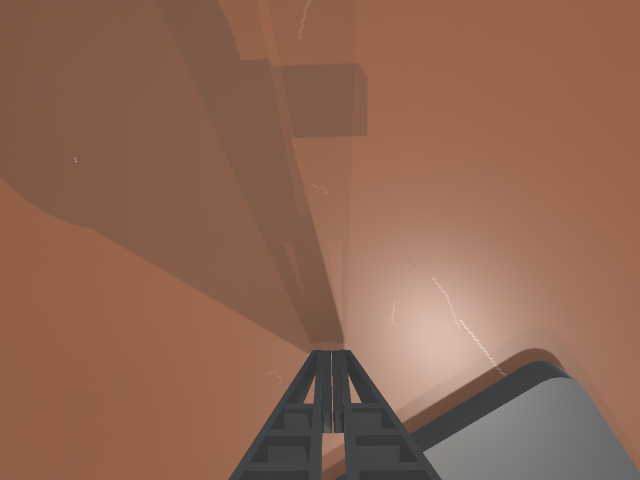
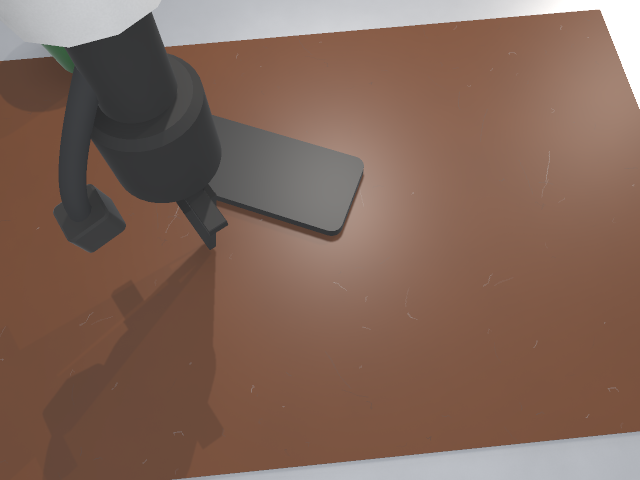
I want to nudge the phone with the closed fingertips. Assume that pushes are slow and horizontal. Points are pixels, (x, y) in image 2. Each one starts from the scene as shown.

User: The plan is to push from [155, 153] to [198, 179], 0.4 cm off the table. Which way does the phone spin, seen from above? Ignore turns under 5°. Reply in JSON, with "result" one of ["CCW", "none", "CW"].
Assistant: {"result": "CCW"}

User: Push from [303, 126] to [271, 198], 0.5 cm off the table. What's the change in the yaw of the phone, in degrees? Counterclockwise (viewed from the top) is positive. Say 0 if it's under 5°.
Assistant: -36

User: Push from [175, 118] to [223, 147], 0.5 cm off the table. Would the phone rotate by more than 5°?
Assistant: No

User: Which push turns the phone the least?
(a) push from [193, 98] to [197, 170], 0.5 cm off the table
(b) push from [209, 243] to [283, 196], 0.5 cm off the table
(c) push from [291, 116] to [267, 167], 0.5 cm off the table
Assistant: (c)

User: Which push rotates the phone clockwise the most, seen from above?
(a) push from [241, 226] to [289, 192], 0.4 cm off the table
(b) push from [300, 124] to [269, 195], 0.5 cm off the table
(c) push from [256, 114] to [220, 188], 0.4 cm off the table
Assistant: (b)

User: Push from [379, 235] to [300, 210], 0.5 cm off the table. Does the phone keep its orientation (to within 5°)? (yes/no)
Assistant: no
